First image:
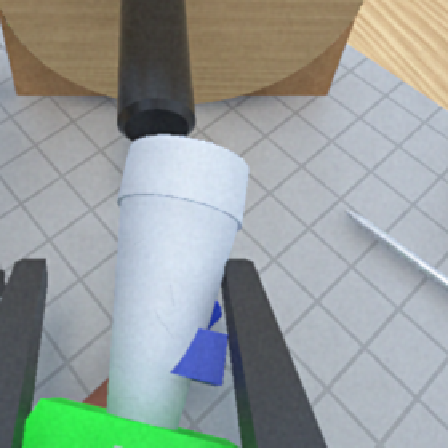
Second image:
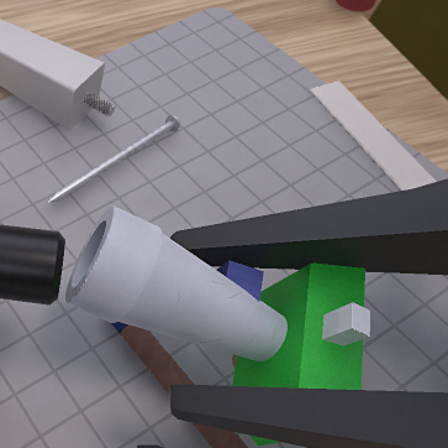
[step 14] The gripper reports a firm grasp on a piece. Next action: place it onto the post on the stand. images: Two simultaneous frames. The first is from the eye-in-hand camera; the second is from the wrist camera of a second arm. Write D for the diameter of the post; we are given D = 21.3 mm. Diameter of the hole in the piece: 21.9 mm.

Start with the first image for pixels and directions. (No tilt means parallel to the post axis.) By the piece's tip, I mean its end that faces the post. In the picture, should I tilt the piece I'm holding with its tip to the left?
Yes
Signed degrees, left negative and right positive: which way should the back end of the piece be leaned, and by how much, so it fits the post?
+13°
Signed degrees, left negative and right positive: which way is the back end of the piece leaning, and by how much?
-13°
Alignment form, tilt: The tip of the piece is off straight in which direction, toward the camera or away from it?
The tip is off straight by 13° toward the camera.
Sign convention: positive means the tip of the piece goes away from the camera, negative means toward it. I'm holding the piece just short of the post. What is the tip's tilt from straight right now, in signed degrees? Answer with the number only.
-13
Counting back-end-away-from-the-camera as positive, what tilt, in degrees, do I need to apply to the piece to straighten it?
-13 degrees
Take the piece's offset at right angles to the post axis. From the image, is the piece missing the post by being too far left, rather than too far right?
No
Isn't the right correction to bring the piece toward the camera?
Yes
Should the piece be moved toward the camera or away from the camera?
toward the camera
